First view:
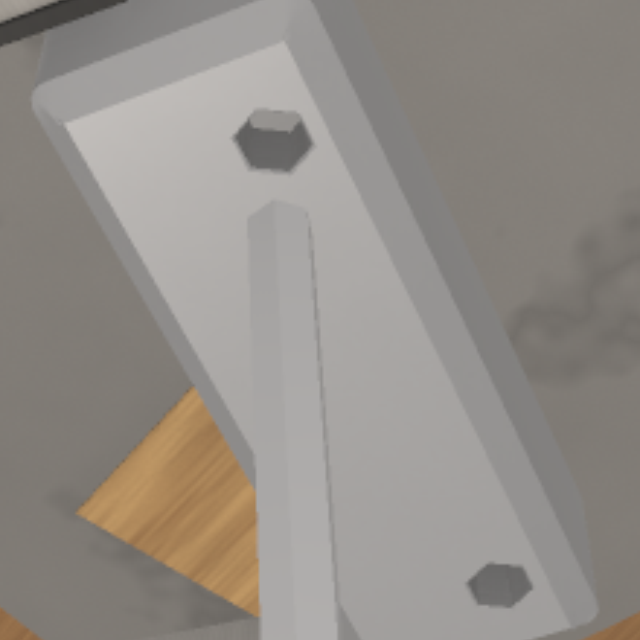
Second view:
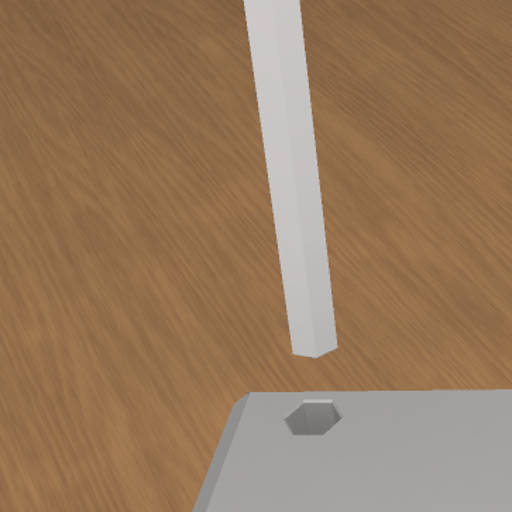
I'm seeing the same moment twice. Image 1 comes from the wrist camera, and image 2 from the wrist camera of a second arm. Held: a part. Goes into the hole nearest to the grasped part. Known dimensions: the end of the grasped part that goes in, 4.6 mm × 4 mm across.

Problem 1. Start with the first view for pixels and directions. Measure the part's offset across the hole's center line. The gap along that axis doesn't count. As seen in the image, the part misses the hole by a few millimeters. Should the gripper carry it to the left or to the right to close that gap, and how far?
To the left, 0.6 mm
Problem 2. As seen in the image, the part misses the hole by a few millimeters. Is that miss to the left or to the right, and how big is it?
To the right, 0.6 mm
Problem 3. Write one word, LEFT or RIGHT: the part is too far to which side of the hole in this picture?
RIGHT
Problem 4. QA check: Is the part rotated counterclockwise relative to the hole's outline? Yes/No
No
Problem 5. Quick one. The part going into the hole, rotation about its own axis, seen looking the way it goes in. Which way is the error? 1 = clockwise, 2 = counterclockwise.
1
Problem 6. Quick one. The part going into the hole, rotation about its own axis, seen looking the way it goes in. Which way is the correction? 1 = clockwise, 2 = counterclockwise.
2
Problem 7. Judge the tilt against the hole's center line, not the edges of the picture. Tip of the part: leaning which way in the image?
Left
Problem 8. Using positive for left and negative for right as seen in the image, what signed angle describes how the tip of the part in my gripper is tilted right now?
3°
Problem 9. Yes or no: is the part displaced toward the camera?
No
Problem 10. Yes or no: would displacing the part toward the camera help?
Yes
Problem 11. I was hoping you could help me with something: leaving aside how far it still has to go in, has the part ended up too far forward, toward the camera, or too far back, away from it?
back
